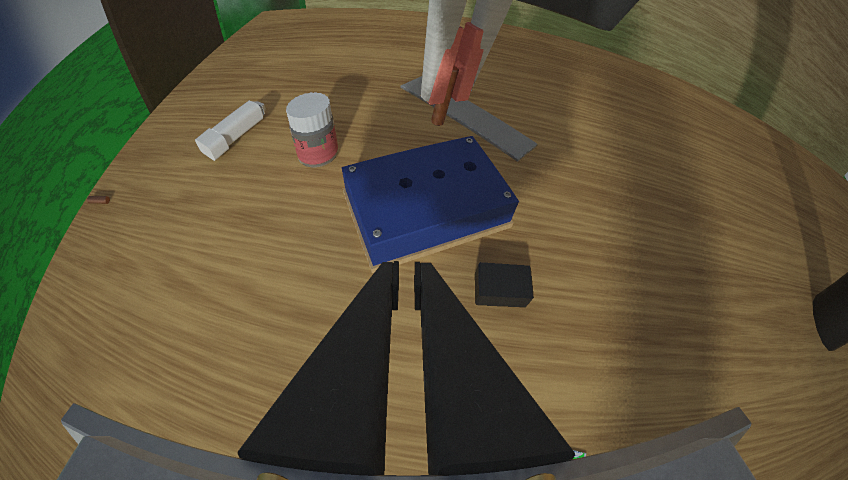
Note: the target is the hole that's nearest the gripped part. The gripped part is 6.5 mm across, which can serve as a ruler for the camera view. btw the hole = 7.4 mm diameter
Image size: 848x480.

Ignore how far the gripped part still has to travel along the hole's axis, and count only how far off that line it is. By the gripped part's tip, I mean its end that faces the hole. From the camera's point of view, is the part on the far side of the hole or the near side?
The near side
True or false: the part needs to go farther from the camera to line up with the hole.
True
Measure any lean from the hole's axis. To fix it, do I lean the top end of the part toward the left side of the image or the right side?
Left side
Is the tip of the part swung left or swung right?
It's swung left.
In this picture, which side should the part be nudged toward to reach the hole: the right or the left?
It should be nudged toward the right.
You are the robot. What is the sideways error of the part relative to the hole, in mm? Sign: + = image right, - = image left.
-4.1 mm
